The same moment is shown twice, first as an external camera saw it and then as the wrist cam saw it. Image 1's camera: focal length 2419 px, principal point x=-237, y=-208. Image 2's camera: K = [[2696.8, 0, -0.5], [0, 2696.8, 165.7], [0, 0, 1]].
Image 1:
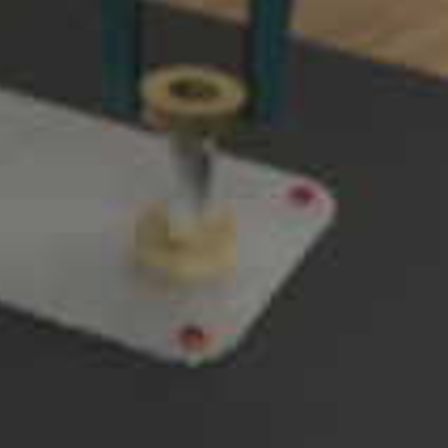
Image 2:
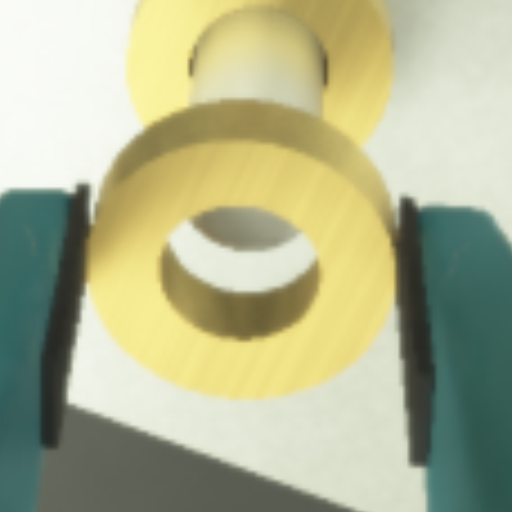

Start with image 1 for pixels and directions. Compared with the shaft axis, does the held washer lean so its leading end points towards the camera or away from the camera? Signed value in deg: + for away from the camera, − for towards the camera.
-5
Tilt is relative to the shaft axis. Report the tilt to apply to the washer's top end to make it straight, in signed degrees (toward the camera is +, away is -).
+5°
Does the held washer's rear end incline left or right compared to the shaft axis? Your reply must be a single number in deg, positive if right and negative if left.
+1
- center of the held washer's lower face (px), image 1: x=191, y=117
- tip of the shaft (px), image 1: x=190, y=137
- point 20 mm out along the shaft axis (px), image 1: x=195, y=15
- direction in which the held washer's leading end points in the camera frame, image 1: [0.00, 0.94, 0.33]
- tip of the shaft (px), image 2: x=248, y=197
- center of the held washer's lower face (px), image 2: x=244, y=226
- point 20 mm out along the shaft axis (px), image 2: x=232, y=406
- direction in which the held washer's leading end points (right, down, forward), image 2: [0.14, -0.52, 0.85]
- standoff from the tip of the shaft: 3.4 mm
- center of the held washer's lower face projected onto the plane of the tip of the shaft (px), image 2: x=247, y=195
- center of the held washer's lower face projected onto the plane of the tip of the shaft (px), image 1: x=190, y=137
